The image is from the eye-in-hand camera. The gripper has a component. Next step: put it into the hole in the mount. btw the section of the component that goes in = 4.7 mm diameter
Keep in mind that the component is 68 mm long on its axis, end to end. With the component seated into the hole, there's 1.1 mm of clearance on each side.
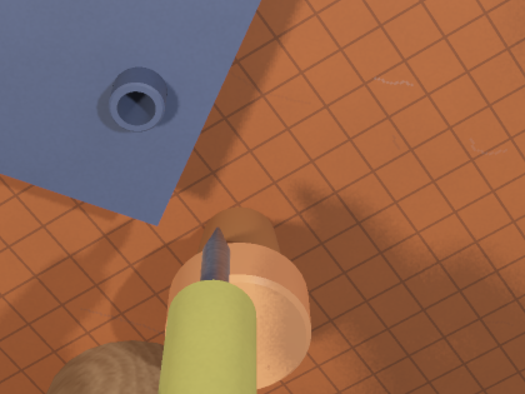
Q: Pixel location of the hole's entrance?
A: (136, 108)

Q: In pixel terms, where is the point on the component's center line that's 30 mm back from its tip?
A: (210, 345)

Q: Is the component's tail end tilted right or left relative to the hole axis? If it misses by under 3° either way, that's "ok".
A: ok

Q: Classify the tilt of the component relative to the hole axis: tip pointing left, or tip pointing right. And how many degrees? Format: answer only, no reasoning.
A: Right, 1.0°

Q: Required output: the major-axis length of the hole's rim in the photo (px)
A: 39 px

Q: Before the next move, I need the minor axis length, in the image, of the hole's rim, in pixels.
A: 34 px

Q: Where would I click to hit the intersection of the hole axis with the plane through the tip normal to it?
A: (130, 137)

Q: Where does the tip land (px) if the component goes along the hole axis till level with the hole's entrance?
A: (219, 196)

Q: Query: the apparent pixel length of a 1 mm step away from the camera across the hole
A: 5.0

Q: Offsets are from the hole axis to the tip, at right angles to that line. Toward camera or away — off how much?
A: 16.3 mm away from the camera.

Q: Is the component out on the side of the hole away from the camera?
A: Yes

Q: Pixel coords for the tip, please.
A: (218, 228)

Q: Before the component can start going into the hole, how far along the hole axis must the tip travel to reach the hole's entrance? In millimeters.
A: 9.8 mm

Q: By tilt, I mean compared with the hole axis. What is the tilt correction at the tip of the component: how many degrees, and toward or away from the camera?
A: 2.6° toward the camera

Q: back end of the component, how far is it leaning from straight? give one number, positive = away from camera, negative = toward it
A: -2.6°

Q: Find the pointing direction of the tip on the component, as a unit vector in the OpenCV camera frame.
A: [-0.02, -0.32, 0.95]

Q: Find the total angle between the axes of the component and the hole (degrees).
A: 2.8°
